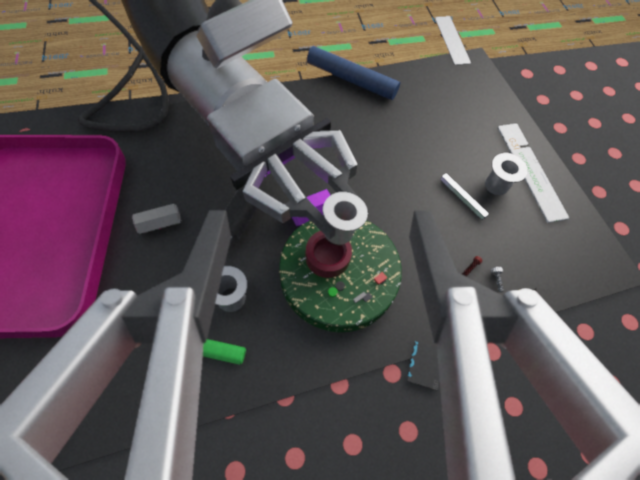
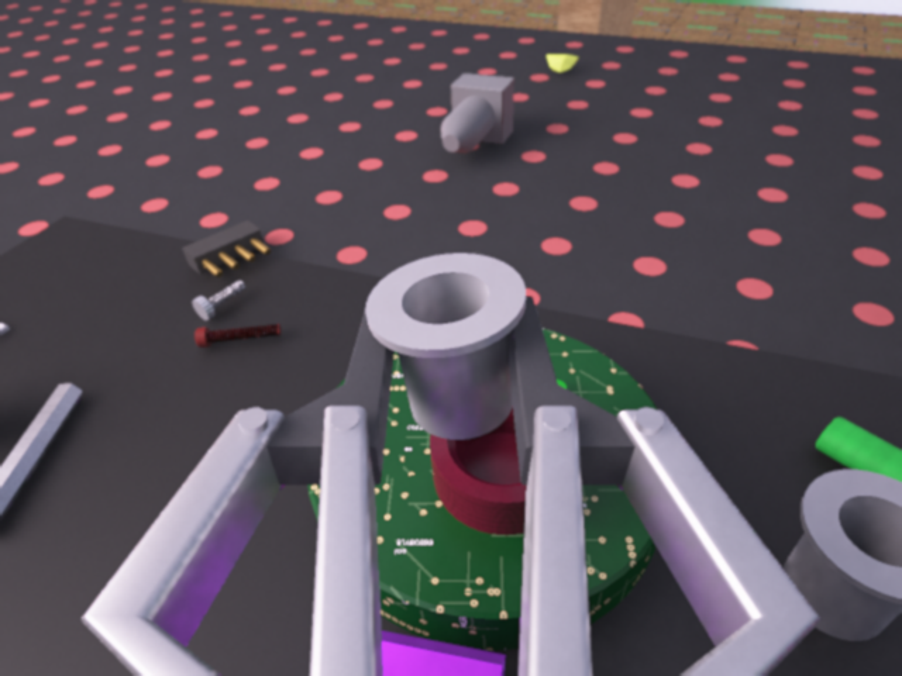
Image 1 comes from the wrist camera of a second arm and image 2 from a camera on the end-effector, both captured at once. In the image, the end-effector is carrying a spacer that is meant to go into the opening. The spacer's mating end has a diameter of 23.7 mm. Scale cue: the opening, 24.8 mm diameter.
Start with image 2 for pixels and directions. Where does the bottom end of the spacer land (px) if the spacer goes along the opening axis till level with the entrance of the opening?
(464, 446)
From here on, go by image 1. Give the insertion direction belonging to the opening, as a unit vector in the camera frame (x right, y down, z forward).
[-0.05, 0.46, 0.89]
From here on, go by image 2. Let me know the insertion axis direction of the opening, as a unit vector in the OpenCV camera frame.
[0.05, 0.75, 0.66]
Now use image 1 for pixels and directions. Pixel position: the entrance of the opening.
(329, 249)
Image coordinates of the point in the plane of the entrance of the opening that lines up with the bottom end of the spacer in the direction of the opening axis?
(336, 241)
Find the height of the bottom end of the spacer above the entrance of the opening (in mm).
17 mm
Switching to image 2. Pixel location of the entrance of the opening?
(504, 438)
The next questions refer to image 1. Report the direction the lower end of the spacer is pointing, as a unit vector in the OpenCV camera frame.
[-0.13, 0.48, 0.87]
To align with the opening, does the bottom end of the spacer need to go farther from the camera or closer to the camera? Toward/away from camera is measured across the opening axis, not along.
closer
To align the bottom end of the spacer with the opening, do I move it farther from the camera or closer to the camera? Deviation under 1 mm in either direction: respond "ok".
closer
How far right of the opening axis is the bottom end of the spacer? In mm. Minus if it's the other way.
5
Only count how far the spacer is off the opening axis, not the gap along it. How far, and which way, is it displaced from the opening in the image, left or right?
5 mm right
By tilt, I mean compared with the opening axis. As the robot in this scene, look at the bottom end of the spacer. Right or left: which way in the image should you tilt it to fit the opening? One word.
right
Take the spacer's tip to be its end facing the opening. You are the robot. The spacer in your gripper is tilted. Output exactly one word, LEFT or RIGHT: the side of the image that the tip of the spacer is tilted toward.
LEFT
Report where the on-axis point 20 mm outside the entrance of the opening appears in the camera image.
(330, 238)
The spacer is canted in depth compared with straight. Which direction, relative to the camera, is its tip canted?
Toward the camera
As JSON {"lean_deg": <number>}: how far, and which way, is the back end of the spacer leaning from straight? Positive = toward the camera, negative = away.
{"lean_deg": -2}
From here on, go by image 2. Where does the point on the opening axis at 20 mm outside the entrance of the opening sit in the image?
(505, 382)
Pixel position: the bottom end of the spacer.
(462, 399)
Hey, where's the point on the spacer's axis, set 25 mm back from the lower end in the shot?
(447, 313)
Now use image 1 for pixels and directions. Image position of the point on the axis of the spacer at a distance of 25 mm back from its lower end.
(344, 213)
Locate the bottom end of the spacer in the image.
(338, 231)
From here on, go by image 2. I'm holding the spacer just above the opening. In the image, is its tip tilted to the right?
Yes
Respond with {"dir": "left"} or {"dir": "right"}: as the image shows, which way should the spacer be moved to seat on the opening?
{"dir": "right"}
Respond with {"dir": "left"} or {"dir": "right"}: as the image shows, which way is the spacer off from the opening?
{"dir": "left"}
